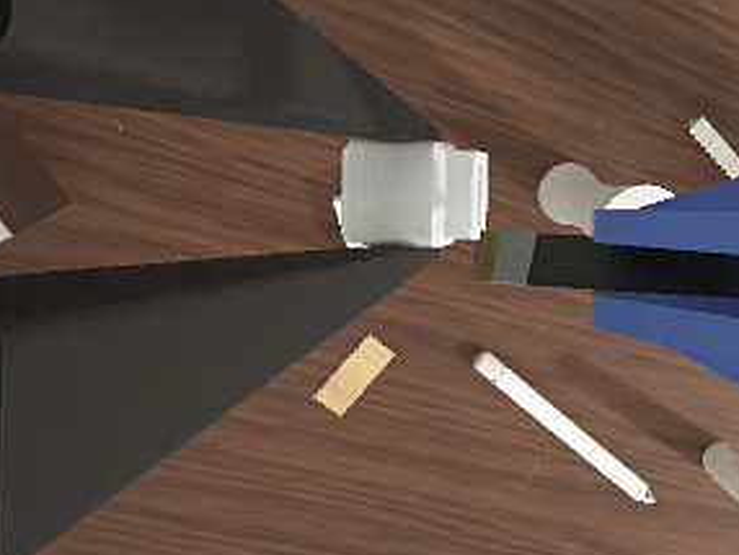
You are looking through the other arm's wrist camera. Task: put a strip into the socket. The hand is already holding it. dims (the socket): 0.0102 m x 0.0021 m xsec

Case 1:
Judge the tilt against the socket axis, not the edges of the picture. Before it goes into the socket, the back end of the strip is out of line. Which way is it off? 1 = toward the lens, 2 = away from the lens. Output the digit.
1
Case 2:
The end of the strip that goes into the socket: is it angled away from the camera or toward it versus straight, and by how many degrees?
Away from the camera, 6°
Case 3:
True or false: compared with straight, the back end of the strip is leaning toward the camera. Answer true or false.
true
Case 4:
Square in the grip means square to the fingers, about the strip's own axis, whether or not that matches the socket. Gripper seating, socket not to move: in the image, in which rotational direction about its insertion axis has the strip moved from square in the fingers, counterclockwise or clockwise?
Clockwise
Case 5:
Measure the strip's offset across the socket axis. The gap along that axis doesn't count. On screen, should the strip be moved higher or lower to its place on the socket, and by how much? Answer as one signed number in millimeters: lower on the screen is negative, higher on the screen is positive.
+10.2 mm
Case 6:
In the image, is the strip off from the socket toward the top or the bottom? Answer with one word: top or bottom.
bottom
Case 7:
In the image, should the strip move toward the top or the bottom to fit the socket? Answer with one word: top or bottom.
top
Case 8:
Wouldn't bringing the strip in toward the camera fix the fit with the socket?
No
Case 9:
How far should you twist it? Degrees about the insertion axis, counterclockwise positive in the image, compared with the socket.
+27
